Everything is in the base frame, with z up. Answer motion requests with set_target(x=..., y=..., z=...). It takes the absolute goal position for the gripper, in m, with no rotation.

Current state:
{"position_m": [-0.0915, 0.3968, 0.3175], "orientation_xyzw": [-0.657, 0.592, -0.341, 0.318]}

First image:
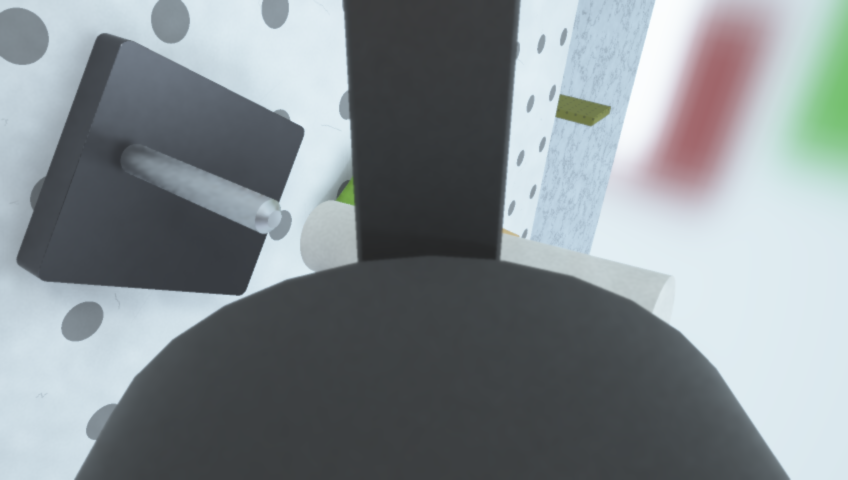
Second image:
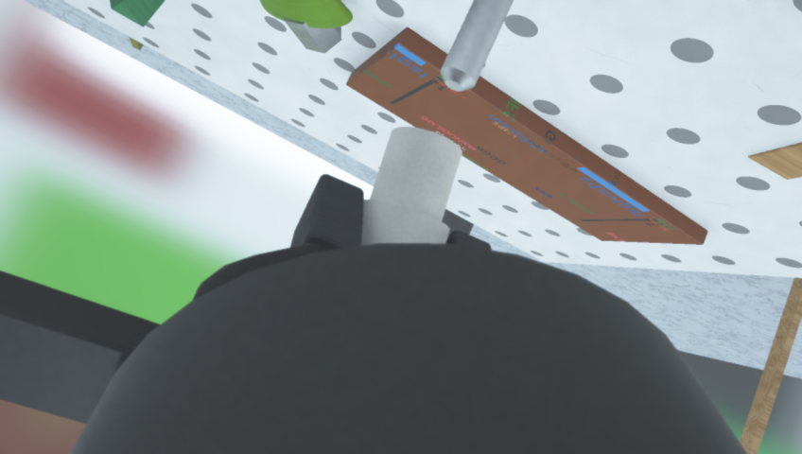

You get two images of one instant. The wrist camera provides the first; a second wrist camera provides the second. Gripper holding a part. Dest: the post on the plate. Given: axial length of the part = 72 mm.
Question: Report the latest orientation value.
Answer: [-0.657, 0.592, -0.341, 0.318]
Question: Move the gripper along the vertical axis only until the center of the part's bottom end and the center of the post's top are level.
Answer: set_target(x=-0.0915, y=0.3968, z=0.3035)
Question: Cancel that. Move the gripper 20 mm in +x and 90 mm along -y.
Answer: set_target(x=-0.0715, y=0.3068, z=0.3175)
